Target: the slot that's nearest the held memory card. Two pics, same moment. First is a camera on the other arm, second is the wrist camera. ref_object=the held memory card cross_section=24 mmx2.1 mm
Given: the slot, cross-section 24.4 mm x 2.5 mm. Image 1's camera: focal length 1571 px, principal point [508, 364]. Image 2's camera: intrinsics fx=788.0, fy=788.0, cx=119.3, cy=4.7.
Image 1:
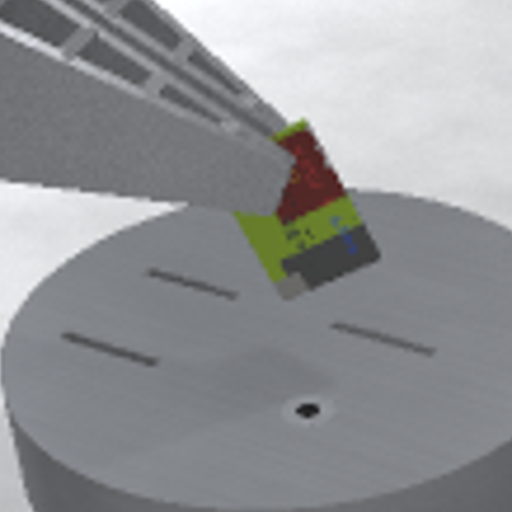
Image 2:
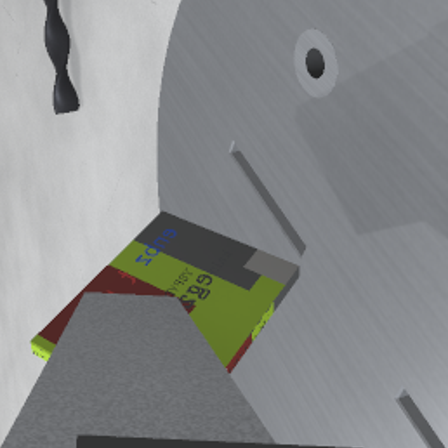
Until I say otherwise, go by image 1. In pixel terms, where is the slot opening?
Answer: [382, 337]

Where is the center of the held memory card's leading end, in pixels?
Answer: [332, 279]

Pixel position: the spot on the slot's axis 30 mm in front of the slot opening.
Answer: [375, 213]

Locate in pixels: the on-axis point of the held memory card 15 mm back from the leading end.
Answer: [296, 216]

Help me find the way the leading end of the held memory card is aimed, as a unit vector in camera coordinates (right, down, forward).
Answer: [0.45, 0.85, 0.27]

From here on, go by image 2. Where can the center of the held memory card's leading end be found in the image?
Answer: [227, 241]

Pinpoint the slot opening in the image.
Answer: [264, 196]

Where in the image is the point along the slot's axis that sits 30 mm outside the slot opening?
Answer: [103, 226]

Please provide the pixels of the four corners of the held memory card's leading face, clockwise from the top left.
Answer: [163, 210], [299, 264], [299, 276], [163, 220]

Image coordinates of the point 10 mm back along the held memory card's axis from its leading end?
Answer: [193, 281]

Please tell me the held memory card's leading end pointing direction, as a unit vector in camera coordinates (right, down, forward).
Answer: [0.60, -0.37, 0.71]

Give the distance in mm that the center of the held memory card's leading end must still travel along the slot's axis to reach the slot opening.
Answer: 13 mm

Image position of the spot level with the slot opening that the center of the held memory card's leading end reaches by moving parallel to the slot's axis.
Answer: [299, 226]

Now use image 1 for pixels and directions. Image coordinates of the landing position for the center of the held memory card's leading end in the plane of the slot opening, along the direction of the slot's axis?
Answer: [336, 333]

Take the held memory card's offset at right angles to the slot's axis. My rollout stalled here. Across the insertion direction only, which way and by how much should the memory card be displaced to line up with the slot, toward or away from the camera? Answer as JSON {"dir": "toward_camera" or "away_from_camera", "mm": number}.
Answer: {"dir": "toward_camera", "mm": 3}

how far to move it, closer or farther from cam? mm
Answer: closer, 3 mm

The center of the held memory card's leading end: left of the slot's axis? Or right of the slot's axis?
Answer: Left

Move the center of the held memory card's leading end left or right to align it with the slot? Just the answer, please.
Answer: Right

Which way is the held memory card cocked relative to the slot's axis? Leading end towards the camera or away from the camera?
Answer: Towards

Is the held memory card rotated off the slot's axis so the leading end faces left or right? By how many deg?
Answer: 25° right

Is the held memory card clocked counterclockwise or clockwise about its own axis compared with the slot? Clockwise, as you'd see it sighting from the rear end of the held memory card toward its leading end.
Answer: Counterclockwise
